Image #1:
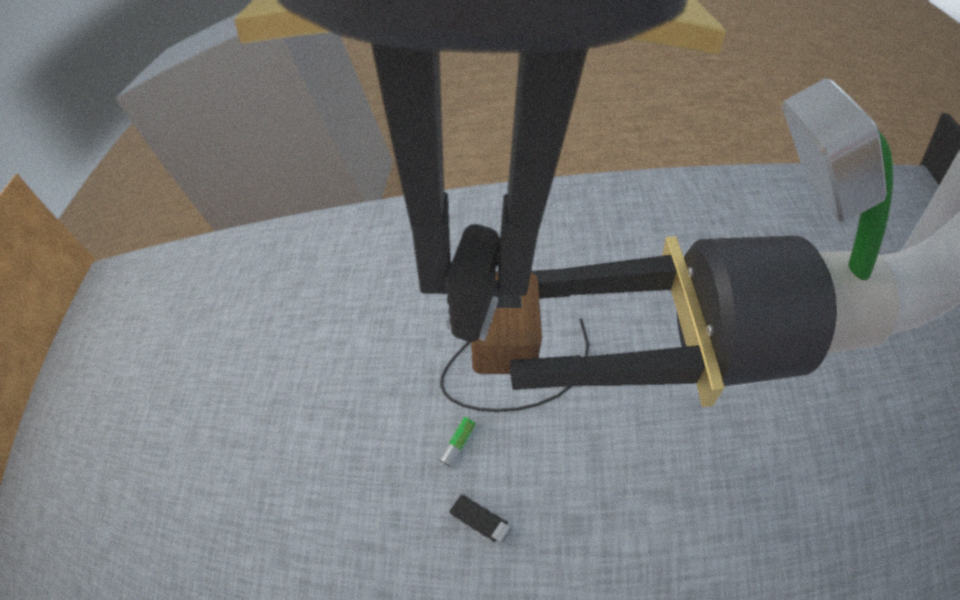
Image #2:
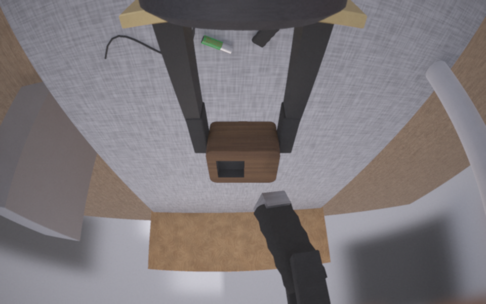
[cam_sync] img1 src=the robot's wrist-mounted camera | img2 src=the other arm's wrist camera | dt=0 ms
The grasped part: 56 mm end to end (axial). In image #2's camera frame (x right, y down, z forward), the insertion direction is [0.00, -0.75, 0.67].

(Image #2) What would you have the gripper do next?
Tilt the grasped part's back end 18 degrees left, pivoting on its tip. Roll it 17 degrees counterclockwise, as seen from its back end. Shift the grasped part 21.9 mm left and 13.9 mm towards the camera. Then slide it straight in.

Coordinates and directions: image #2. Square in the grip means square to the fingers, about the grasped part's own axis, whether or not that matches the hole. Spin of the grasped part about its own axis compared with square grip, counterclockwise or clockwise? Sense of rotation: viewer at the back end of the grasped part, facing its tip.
Clockwise
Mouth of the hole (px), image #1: [503, 293]
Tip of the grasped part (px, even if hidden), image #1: [472, 317]
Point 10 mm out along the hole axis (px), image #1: [504, 278]
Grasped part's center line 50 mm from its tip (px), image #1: [473, 265]
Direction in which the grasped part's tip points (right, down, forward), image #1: [-0.02, 0.34, 0.94]
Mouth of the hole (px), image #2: [230, 169]
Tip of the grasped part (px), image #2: [268, 199]
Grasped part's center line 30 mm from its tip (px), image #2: [289, 243]
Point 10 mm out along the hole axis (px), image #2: [230, 183]
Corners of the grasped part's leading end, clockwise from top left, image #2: [261, 192], [283, 190], [274, 204], [253, 207]
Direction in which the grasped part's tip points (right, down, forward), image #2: [-0.31, -0.69, 0.65]
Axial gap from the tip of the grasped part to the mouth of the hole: 12.3 mm
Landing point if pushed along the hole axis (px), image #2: [267, 182]
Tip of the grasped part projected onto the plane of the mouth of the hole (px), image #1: [472, 335]

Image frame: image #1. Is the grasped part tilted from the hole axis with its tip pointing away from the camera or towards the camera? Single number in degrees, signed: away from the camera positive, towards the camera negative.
18

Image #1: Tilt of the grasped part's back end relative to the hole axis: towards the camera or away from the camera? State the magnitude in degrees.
Towards, 18 degrees
